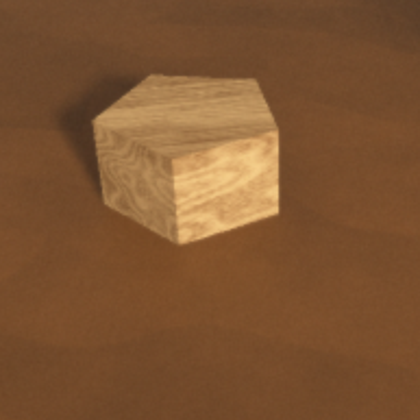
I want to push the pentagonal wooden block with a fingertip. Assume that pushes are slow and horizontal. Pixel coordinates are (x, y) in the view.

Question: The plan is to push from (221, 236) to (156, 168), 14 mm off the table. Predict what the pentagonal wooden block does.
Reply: It slides, and turns clockwise by about 35° (seen from above).
